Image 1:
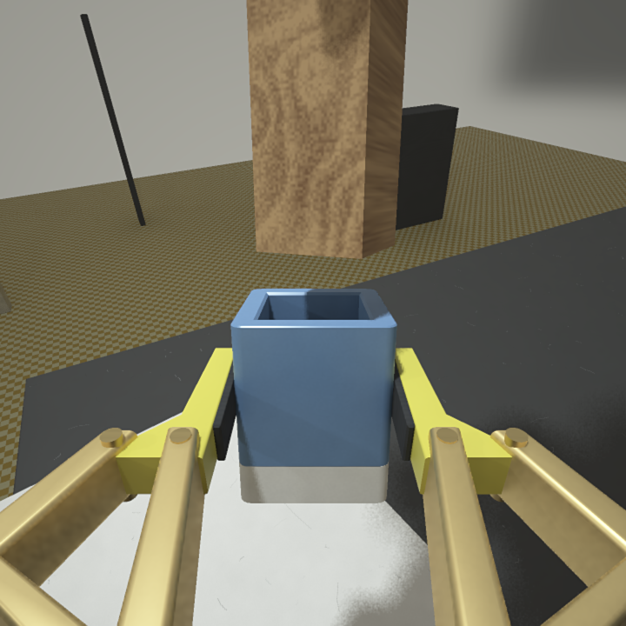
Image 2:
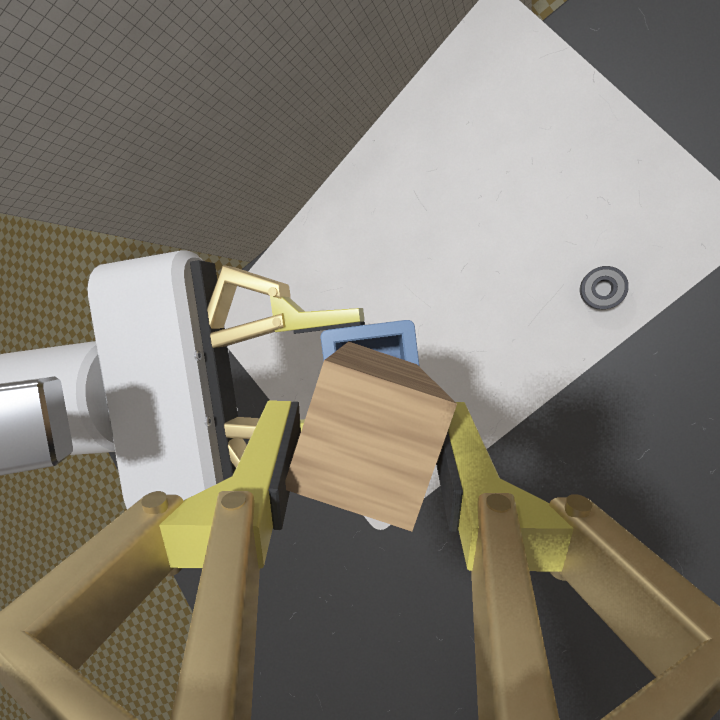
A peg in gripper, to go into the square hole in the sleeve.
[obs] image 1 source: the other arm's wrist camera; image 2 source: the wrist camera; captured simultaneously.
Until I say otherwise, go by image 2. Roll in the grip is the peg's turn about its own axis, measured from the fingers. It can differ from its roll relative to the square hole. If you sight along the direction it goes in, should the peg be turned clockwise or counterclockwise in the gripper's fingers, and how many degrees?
Counterclockwise, 18 degrees

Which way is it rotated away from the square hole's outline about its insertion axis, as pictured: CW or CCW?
CW

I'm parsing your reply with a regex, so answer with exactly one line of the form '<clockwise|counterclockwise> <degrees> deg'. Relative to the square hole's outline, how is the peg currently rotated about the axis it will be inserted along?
clockwise 25 deg

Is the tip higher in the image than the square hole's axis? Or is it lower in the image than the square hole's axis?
Lower

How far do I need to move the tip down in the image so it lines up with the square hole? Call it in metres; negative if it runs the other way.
-0.005

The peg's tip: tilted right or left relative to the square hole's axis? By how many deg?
0°
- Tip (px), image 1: (329, 248)
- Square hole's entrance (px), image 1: (313, 304)
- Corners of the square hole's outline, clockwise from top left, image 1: (268, 292), (359, 292), (371, 319), (256, 319)
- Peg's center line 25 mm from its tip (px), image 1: (330, 156)
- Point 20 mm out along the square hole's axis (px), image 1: (313, 237)
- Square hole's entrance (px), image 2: (372, 371)
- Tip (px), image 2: (371, 386)
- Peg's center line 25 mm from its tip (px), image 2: (371, 395)
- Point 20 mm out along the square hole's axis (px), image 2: (372, 376)
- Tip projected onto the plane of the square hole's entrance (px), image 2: (371, 381)
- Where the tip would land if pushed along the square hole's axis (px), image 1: (328, 305)

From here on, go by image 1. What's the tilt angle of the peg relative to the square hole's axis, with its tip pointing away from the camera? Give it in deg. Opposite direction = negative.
0
